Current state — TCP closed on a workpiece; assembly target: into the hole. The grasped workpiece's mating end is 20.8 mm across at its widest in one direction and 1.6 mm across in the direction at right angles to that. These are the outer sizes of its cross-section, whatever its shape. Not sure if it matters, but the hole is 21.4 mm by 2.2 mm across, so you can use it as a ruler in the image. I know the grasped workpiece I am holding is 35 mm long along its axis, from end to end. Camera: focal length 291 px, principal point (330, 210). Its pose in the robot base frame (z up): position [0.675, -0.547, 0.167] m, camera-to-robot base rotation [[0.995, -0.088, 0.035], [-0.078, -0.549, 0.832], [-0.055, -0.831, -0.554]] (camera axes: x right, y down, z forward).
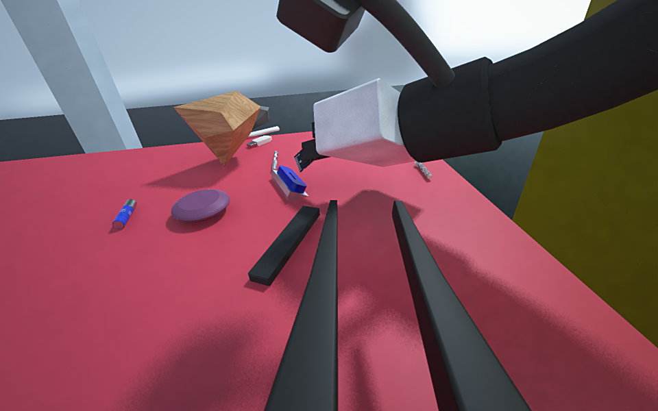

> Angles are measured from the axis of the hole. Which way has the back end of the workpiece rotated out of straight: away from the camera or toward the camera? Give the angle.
Toward the camera, 29°
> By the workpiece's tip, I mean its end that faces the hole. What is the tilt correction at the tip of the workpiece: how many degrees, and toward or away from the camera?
29° toward the camera
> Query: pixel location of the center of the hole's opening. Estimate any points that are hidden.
(292, 175)
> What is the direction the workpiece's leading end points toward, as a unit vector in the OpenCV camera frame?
[-0.65, 0.43, 0.62]
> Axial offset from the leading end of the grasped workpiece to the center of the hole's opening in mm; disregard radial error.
15.1 mm
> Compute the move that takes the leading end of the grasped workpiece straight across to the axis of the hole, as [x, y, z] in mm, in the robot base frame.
[-0.3, 1.2, -0.1]
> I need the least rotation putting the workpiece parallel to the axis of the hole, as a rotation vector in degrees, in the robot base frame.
[-25, -16, 17]
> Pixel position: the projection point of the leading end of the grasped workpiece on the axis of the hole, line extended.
(297, 164)
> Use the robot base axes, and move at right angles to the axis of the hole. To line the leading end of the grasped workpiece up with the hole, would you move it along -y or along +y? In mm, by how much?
Unclear from this view: somewhere between 5.0 mm -y and 12.0 mm +y. I'd look again from closer, or from another side.
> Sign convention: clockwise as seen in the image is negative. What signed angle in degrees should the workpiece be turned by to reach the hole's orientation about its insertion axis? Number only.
-20
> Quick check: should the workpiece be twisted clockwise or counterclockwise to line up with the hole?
clockwise
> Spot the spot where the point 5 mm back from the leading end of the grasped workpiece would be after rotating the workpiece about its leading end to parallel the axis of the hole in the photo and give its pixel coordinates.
(299, 160)
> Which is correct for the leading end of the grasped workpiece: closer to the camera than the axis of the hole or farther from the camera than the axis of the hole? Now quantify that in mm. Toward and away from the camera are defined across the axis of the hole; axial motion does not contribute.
Can't tell exactly from this view: somewhere between 10.0 mm closer and 10.0 mm farther. I'd look again from closer, or from another side.
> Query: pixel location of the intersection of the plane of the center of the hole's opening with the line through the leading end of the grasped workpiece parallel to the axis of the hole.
(292, 176)
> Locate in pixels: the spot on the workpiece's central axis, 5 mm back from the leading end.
(299, 162)
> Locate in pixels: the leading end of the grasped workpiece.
(297, 164)
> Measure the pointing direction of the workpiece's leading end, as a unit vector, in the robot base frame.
[-0.67, 0.33, -0.67]
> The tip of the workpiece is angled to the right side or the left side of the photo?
It is angled to the left side.
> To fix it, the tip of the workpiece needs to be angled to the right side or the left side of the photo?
It needs to be angled to the right side.
